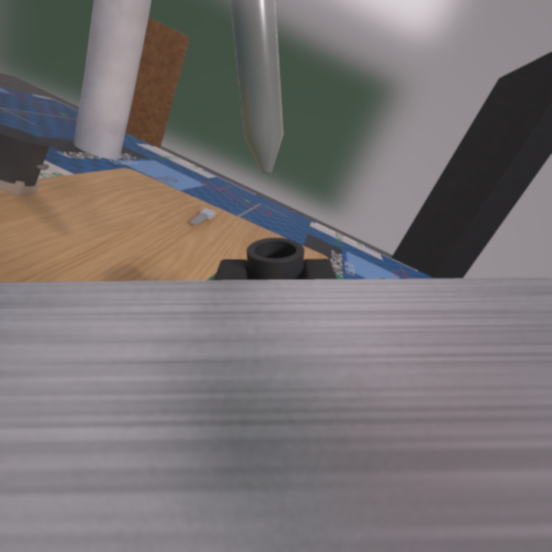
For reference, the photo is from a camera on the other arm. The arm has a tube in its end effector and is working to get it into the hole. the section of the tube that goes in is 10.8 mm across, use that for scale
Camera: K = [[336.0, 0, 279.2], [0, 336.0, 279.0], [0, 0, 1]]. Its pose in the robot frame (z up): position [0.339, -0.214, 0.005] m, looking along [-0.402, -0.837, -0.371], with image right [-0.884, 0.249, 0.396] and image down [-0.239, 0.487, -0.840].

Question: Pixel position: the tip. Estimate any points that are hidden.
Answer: [266, 172]
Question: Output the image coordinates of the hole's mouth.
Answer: [275, 248]
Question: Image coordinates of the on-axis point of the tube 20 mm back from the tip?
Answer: [260, 92]
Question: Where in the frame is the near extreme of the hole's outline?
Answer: [275, 257]
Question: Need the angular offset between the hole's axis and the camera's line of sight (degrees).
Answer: 65 degrees
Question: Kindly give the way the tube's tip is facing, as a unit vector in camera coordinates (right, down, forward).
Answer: [0.07, 0.91, 0.42]
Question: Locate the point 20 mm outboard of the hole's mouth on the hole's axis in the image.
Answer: [274, 189]
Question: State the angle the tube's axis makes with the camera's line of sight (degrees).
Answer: 83 degrees
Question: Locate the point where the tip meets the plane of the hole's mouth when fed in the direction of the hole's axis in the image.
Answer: [268, 256]
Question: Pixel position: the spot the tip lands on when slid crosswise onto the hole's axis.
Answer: [274, 168]
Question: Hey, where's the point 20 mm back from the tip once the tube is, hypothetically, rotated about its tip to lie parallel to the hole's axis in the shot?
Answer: [265, 92]
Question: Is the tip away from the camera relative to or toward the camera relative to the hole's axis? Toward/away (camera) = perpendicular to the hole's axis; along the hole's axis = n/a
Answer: Toward
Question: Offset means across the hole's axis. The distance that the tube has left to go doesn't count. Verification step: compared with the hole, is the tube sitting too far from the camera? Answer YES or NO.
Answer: NO
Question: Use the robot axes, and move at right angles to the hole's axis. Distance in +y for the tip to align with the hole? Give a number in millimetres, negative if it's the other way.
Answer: -5.2
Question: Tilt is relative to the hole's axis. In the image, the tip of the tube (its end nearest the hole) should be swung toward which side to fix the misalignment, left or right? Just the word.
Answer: left
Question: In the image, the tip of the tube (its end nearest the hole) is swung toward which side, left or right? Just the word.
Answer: right
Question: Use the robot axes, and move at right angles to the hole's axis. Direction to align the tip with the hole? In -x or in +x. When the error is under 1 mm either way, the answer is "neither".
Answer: -x
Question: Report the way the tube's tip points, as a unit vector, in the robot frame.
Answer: [-0.45, 0.11, -0.89]
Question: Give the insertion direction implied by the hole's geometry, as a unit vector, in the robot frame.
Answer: [-0.41, 0.00, -0.91]
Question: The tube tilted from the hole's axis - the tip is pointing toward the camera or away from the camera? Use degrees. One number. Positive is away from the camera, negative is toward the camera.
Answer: -6
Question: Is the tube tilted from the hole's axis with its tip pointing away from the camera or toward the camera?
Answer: Toward
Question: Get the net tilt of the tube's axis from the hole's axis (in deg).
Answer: 7 degrees
